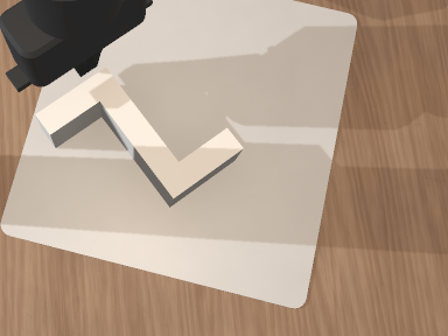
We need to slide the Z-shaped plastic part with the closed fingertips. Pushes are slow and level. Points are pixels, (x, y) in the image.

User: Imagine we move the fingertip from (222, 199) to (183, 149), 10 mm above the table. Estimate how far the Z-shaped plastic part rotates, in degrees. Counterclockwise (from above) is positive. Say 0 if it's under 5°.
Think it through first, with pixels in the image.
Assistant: In the image, it goes mostly up.
The center of mass is at (138, 138).
The push's line passes right of the center of mass.
Pushing up, right of the center of mass, turns it counterclockwise.
Answer: 7
